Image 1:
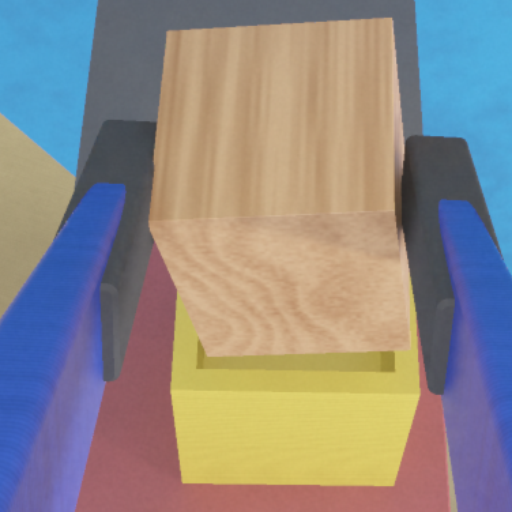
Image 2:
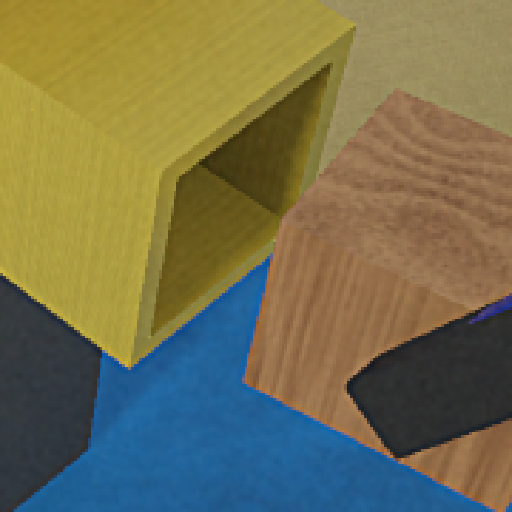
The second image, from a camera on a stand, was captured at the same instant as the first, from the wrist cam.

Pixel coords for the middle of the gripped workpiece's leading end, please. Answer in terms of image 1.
(310, 265)

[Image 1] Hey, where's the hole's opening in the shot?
(296, 284)

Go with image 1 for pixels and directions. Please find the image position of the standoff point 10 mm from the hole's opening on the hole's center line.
(299, 249)

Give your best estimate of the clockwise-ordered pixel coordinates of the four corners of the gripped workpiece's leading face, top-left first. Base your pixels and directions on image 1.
(220, 188), (407, 179), (410, 350), (207, 357)

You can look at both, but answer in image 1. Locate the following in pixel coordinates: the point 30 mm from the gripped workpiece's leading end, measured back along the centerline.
(279, 138)

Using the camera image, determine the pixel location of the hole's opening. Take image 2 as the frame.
(238, 203)

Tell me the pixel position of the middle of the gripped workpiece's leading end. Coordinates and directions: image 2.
(317, 238)

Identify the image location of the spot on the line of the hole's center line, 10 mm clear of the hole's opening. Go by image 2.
(301, 244)

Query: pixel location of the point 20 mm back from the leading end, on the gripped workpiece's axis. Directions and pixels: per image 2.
(470, 309)

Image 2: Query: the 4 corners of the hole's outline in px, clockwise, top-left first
(177, 177), (333, 59), (290, 224), (149, 337)

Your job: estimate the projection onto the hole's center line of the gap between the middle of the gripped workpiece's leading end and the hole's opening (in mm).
13 mm

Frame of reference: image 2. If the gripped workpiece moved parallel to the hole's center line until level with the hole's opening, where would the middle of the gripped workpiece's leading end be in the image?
(236, 184)

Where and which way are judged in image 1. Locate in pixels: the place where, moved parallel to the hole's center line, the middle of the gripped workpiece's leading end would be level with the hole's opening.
(306, 309)

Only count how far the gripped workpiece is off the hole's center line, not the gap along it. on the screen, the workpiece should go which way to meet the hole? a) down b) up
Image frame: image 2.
a

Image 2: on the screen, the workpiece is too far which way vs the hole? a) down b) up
b

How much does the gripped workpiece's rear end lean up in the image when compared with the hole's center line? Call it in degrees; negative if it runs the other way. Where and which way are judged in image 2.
8

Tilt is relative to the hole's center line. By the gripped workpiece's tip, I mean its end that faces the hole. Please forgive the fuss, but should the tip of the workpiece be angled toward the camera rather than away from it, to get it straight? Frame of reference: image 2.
No

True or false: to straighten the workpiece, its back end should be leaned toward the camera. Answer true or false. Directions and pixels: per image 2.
true

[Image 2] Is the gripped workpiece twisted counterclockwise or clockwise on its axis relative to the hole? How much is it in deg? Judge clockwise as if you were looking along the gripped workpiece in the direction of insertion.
Clockwise, 1°

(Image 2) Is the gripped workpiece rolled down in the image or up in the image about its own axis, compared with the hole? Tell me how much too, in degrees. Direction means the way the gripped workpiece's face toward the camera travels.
Up, 1°

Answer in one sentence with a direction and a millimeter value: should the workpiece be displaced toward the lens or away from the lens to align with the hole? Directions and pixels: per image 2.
It should be displaced 4 mm away from the lens.

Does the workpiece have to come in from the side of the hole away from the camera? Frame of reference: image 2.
No

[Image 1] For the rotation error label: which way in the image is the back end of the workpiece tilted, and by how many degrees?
Left, 10°

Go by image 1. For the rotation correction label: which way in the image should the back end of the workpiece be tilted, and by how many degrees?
Right, 10°

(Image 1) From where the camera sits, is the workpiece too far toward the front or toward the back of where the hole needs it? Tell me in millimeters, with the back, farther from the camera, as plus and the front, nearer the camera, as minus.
-4 mm

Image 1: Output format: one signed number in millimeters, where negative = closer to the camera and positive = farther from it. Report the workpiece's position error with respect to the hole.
-4
